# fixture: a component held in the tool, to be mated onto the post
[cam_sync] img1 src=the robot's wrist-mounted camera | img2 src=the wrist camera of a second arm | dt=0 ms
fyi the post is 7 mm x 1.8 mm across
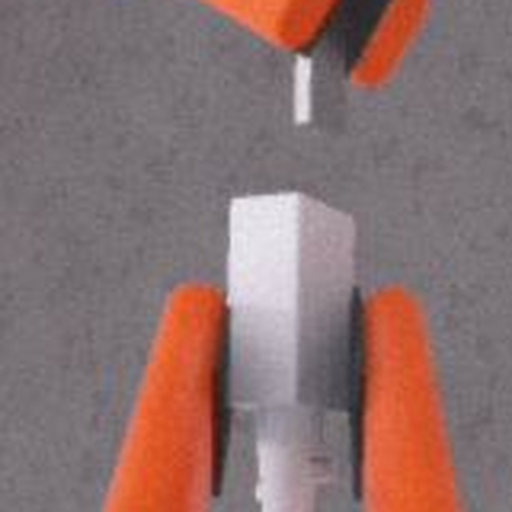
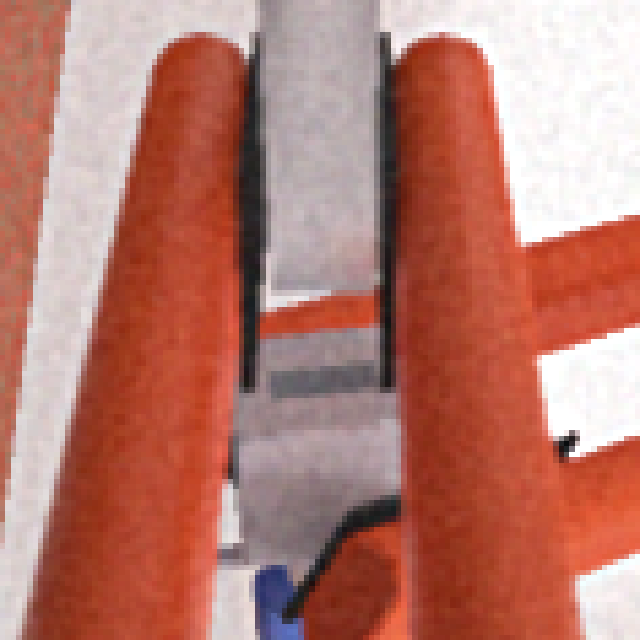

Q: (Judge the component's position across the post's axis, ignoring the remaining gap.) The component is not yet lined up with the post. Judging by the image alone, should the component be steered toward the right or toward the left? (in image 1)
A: Toward the right
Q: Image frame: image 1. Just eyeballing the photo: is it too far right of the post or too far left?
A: It's too far left.
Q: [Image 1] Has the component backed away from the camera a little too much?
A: Yes
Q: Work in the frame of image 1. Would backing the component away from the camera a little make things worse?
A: Yes
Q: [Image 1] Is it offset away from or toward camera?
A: Away
